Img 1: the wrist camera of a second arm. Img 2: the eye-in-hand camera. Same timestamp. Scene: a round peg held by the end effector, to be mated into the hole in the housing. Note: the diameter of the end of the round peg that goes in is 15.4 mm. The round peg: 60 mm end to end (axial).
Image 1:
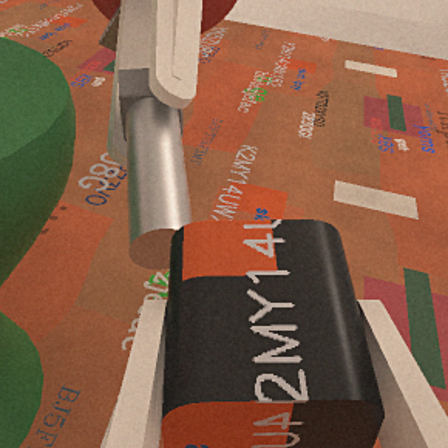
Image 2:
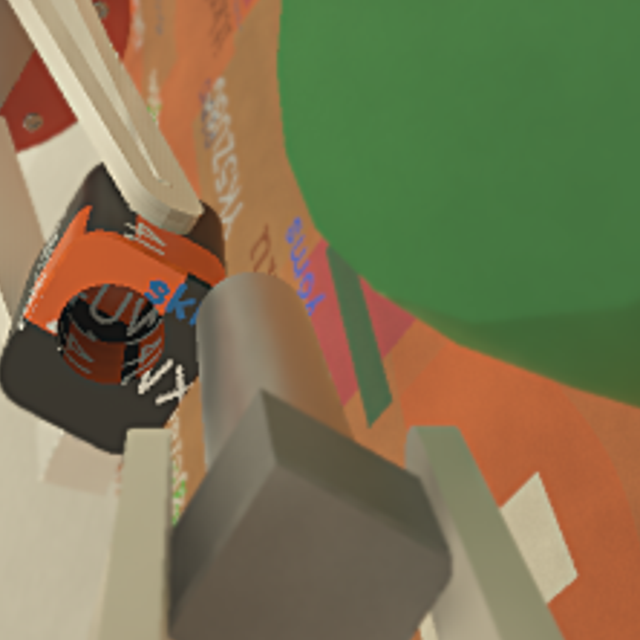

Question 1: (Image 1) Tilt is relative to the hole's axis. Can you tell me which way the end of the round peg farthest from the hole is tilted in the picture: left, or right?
Left
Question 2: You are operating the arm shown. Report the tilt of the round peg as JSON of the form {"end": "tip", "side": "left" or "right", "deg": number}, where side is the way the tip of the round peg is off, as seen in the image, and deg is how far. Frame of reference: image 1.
{"end": "tip", "side": "right", "deg": 6}
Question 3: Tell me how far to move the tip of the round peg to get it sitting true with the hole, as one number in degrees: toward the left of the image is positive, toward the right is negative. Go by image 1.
6°
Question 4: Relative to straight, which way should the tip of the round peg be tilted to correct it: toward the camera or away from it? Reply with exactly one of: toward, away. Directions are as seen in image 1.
toward
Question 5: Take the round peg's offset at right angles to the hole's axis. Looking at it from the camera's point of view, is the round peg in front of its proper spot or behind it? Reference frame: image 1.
behind
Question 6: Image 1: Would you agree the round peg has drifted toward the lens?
No
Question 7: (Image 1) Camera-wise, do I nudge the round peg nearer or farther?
nearer
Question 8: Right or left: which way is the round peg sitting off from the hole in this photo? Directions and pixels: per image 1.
left
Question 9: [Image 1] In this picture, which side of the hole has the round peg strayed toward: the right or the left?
It has strayed toward the left.
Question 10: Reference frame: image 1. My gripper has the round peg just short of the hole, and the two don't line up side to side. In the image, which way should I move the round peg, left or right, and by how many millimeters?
Right, 17.4 mm
